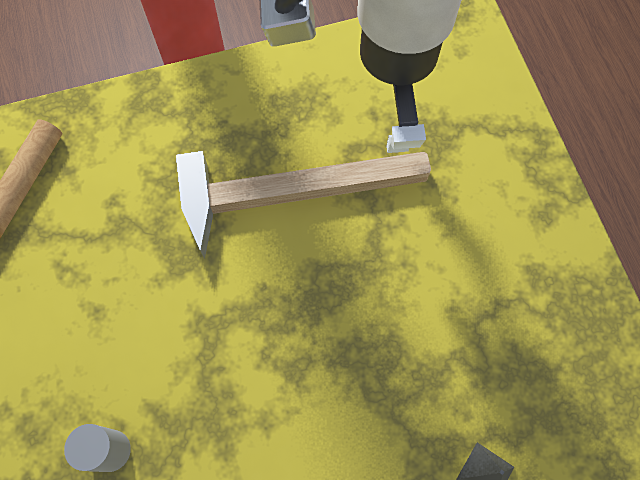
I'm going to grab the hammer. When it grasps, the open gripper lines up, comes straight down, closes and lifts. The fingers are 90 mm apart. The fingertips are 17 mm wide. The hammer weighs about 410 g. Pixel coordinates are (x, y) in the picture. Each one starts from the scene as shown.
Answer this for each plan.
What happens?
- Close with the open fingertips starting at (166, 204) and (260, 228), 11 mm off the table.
It's held firmly, and lifts cleanly.
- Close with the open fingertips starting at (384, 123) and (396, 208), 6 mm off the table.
It swings in the fingers, since they grip too far from its center of mass.
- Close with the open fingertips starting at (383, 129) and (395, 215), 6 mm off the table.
It swings in the fingers, since they grip too far from its center of mass.
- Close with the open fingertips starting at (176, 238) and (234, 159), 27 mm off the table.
The fingers miss it, and close on air.
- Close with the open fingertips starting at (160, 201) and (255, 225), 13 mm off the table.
It's held firmly, and lifts cleanly.
